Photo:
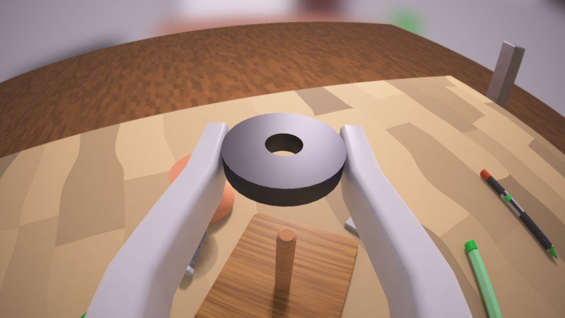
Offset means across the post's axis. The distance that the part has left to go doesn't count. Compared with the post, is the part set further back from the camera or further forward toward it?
Further forward
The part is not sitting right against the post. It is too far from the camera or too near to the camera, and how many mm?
Too near to the camera, by 1 mm.
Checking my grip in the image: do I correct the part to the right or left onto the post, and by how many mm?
Right, 3 mm
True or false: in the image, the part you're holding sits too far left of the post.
True
